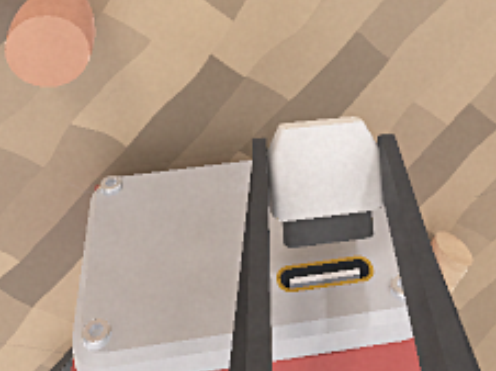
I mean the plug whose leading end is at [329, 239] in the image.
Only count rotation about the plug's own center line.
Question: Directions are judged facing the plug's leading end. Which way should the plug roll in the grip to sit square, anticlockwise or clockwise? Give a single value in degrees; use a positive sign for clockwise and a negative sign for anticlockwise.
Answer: -11
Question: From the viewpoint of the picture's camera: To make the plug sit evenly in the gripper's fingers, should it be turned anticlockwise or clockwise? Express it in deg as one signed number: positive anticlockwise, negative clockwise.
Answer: -11
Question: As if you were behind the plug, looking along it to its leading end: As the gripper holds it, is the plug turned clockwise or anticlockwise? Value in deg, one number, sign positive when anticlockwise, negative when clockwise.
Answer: 11
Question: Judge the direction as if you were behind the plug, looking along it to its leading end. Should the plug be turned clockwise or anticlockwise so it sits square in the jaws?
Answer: Clockwise
